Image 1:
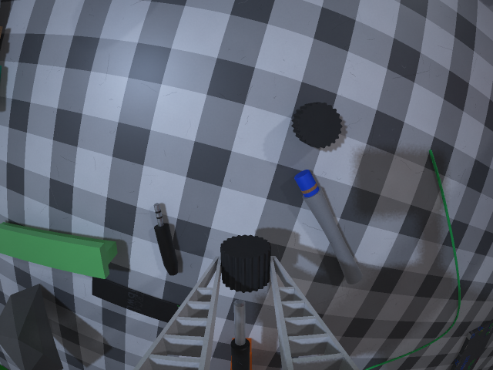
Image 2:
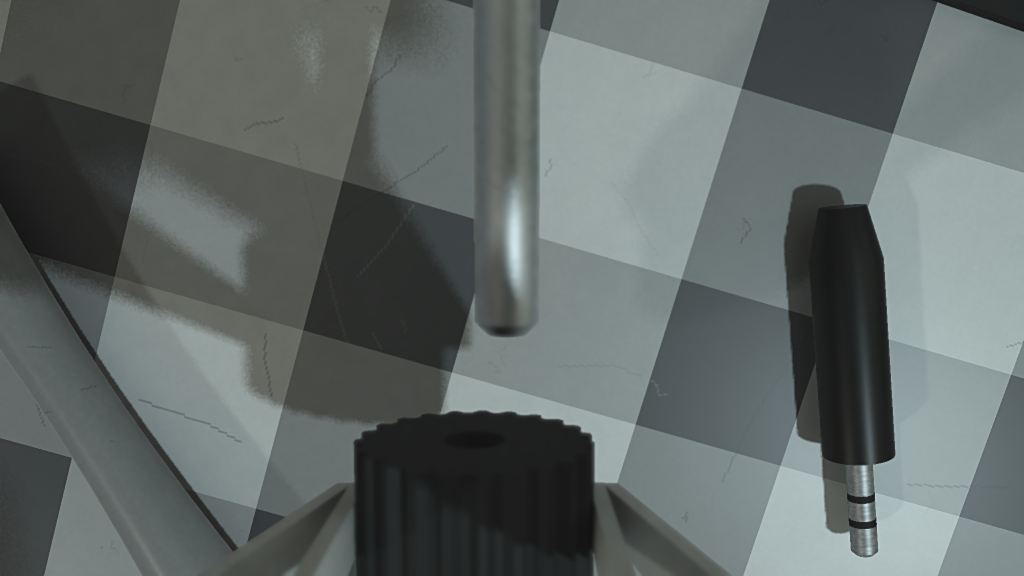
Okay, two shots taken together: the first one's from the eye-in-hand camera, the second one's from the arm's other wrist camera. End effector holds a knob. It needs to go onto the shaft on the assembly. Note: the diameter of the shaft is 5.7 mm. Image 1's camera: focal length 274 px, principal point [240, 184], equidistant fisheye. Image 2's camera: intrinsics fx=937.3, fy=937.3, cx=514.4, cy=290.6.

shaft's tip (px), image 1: [239, 301]
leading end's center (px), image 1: [245, 278]
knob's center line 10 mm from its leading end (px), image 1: [245, 260]
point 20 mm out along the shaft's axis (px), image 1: [238, 267]
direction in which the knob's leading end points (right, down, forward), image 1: [0.01, 0.96, 0.27]
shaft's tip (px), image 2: [506, 333]
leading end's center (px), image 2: [474, 439]
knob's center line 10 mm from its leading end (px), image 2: [475, 540]
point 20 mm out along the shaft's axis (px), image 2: [506, 547]
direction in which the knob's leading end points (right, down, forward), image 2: [0.00, -0.99, -0.12]
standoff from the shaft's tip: 11.1 mm
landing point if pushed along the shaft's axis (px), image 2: [473, 325]
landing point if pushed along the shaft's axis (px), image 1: [245, 296]
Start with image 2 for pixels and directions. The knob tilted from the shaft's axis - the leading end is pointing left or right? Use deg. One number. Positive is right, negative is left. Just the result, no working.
0
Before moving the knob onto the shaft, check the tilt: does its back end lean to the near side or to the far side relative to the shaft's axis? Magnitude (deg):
1° to the near side
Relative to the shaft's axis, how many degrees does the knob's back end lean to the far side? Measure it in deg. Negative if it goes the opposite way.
-1
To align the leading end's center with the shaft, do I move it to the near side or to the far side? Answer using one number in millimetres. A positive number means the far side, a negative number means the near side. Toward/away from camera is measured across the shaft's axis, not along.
-4.4
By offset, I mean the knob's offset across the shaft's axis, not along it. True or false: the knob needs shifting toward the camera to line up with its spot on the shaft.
True
